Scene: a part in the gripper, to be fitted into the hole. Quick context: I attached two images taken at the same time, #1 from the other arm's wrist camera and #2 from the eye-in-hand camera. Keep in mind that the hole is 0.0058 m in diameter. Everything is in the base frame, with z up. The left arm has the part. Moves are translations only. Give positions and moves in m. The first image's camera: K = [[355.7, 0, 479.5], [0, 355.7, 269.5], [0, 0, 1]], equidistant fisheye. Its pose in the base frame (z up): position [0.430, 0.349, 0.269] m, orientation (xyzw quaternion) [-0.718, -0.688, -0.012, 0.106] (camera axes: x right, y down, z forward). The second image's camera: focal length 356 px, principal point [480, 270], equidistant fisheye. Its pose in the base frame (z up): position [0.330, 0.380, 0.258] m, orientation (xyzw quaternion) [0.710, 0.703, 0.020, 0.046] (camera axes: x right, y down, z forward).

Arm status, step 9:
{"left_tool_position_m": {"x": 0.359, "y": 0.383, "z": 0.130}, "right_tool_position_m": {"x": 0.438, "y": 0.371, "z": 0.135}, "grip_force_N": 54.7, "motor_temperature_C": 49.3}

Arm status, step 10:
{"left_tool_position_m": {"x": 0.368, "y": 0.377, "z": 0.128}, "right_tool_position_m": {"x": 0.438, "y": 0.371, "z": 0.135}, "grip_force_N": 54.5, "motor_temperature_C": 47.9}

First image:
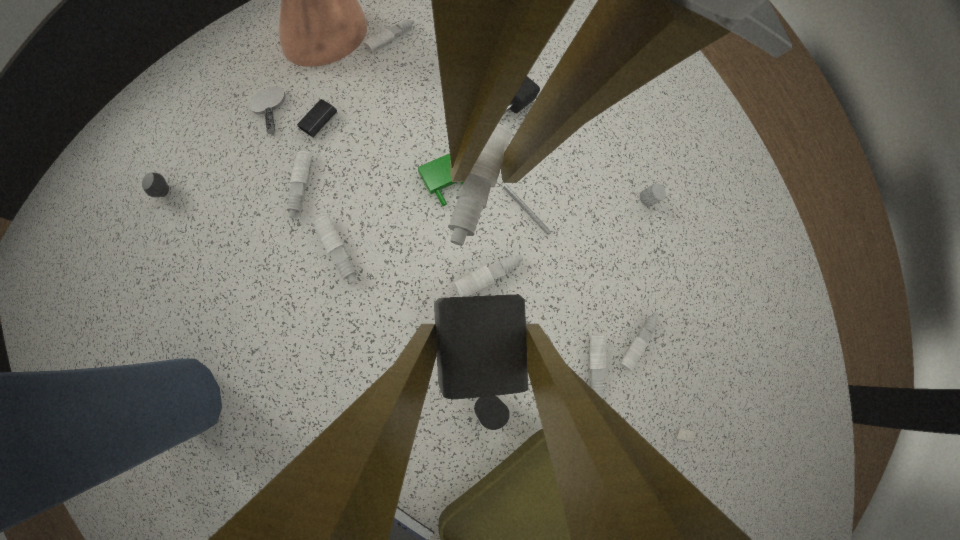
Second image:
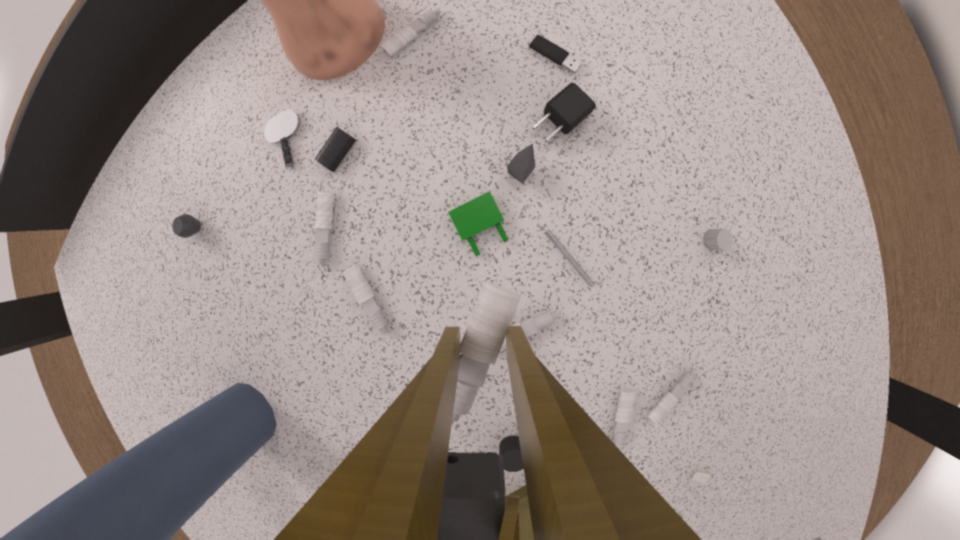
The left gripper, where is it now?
{"x": 0.368, "y": 0.377, "z": 0.128}
